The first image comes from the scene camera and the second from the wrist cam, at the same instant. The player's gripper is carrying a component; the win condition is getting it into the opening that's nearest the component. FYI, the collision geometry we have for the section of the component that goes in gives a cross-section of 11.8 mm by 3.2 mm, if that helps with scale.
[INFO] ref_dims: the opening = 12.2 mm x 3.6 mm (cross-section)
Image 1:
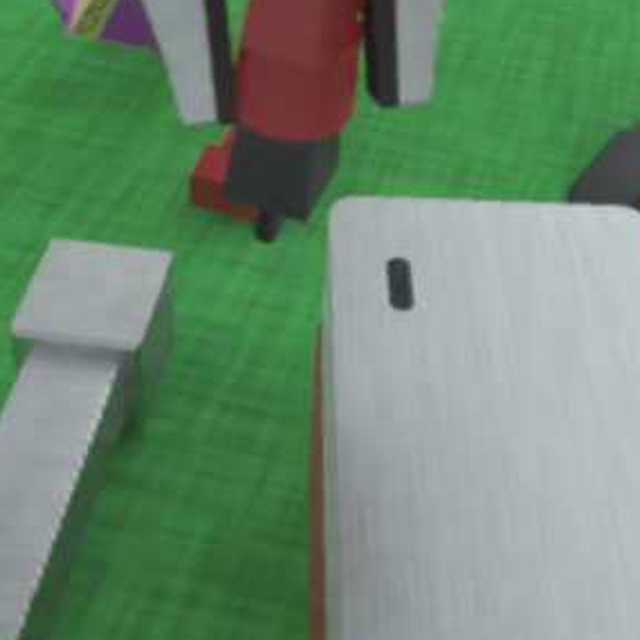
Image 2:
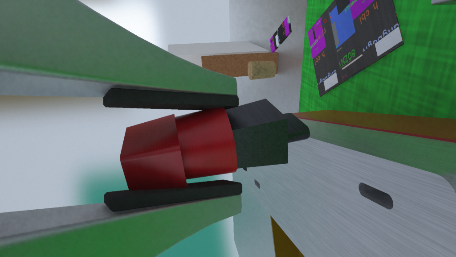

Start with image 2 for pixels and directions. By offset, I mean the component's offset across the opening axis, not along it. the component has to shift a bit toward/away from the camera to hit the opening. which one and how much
toward, 1.3 mm
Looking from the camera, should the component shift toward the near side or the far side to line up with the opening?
Near side
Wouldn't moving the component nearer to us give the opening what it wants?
Yes
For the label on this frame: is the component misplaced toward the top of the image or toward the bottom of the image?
Top
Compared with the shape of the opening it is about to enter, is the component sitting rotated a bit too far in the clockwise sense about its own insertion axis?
Yes
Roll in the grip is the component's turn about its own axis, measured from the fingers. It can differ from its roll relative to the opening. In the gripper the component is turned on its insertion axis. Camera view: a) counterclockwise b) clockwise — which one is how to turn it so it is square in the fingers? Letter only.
a
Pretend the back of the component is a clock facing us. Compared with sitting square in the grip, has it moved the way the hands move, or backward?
It has moved the way the hands move, 28°.
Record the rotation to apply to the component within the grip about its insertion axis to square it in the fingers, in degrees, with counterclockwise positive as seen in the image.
+28°
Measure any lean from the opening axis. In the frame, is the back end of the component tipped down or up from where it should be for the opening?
down
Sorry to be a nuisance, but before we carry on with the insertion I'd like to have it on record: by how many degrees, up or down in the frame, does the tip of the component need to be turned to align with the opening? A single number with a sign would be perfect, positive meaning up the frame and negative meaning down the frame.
-5°
